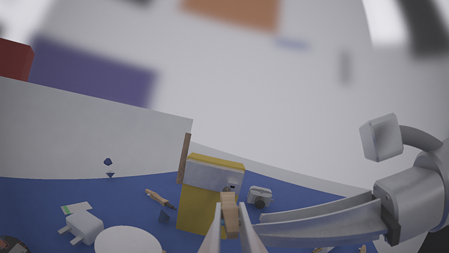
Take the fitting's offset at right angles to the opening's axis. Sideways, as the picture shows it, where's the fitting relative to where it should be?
Too far left
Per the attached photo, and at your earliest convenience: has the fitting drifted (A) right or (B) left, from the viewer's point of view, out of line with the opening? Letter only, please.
B
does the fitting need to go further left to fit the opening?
no
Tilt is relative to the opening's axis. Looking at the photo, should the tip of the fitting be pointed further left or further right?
It should be pointed further right.
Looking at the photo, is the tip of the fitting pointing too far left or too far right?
It's pointing too far left.
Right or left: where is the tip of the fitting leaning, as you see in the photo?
left
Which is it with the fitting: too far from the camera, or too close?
Too close to the camera, 9.3 mm.
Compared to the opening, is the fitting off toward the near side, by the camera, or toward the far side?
Toward the near side, 9.3 mm.
